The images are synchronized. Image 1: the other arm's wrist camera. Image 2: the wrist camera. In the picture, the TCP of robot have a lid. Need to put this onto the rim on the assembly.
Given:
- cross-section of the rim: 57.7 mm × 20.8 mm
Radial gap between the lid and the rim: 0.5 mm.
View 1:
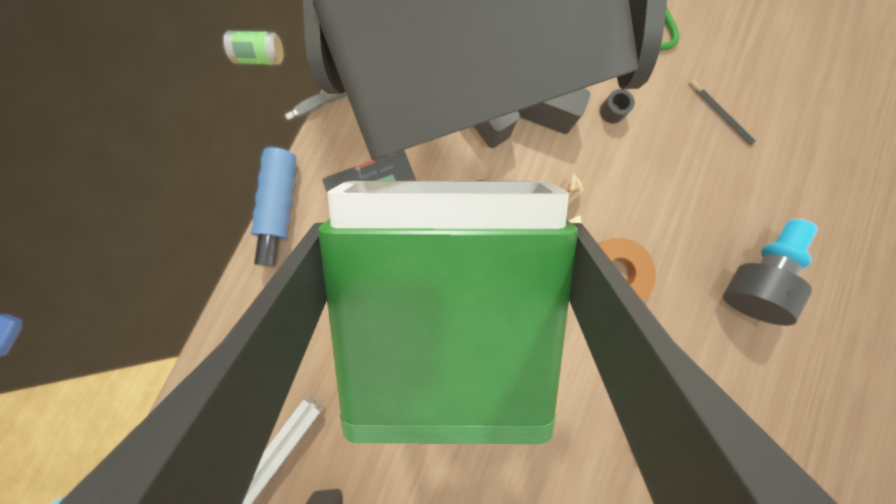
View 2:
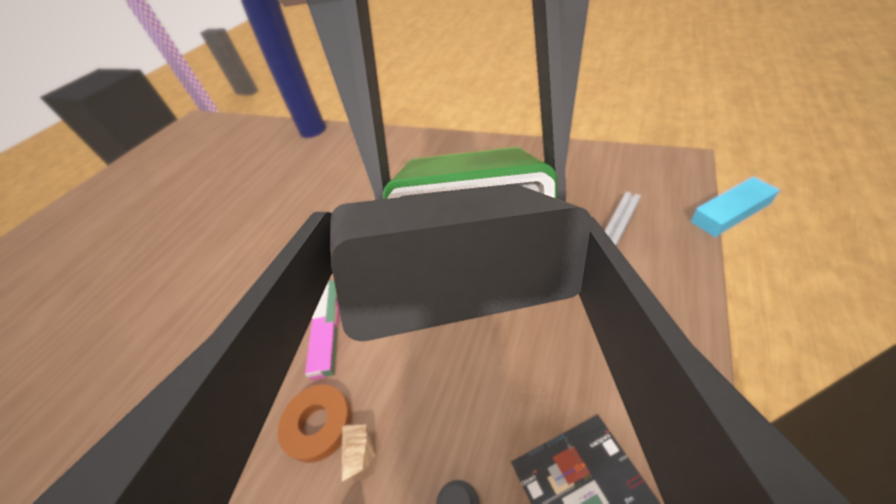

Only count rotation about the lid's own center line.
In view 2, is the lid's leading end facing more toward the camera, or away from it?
away

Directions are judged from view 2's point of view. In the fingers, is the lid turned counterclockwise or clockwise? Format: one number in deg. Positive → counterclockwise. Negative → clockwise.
4

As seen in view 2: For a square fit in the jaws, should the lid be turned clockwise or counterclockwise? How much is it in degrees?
clockwise, 4°
